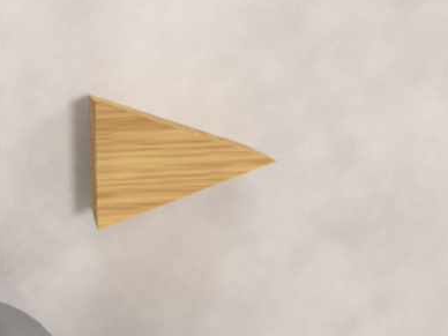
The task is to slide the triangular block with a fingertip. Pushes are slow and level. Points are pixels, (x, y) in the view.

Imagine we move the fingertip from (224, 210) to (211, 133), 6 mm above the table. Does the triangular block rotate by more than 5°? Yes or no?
Yes
